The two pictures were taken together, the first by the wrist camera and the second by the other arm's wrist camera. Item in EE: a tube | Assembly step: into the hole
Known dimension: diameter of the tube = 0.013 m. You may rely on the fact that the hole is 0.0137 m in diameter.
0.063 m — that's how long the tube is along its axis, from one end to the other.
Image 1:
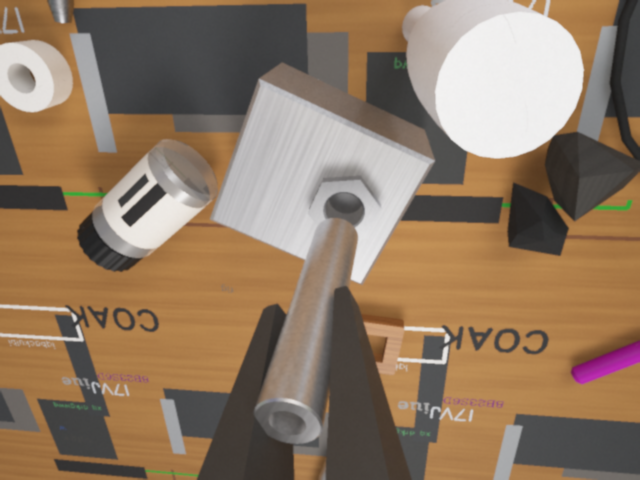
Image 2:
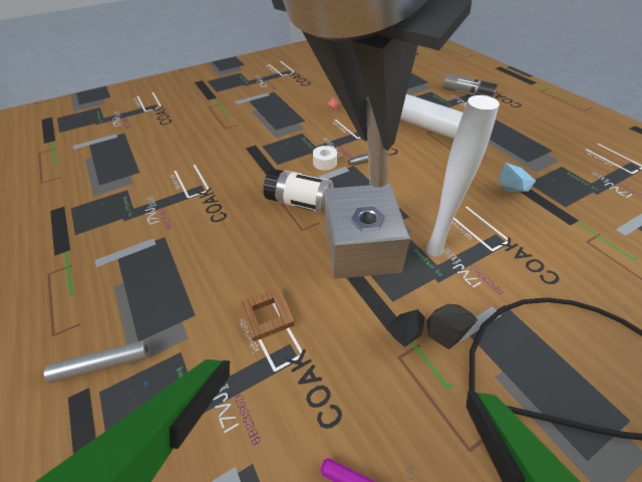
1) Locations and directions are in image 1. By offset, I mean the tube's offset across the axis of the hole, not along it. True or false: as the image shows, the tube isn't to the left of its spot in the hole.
False
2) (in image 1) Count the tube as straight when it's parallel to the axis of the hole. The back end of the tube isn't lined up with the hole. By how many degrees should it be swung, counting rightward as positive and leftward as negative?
+3°
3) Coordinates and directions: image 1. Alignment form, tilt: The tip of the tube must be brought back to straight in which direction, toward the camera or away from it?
The tip must be brought back 6° away from the camera.
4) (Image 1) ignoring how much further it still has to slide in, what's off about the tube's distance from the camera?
it's too close
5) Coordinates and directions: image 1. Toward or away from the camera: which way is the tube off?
Toward the camera
